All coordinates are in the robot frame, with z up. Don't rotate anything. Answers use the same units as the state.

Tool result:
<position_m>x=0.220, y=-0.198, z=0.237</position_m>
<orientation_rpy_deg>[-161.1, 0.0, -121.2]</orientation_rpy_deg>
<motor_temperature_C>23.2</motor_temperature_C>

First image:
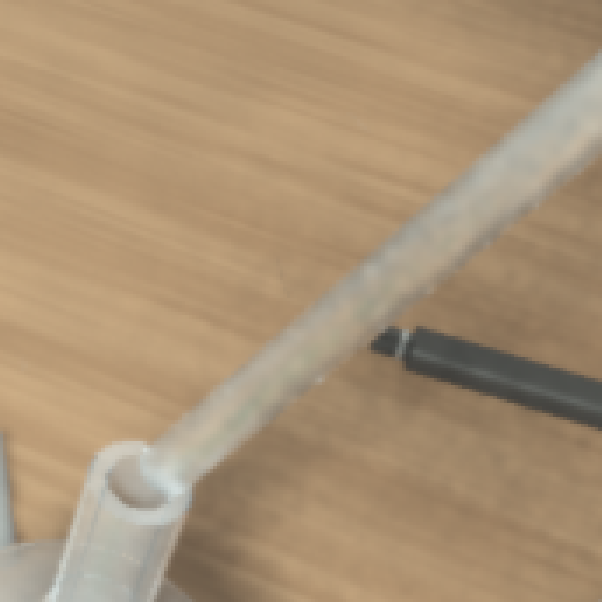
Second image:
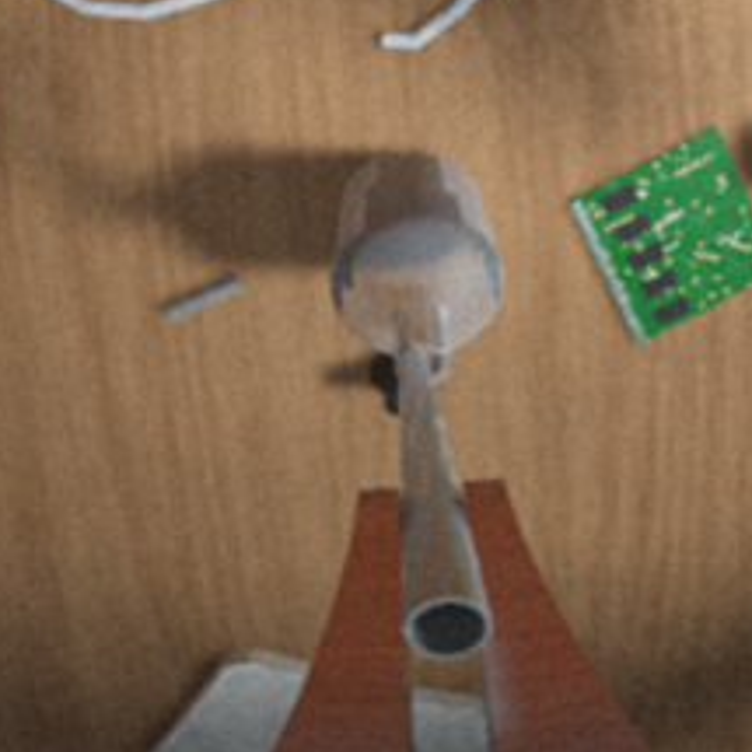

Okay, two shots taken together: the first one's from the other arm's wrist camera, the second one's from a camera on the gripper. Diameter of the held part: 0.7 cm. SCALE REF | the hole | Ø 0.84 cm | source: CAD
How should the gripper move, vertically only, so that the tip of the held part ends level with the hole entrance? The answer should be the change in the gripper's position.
x=0.000, y=0.000, z=-0.001
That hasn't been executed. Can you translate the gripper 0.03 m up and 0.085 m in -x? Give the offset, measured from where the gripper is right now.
x=-0.085, y=0.000, z=0.030
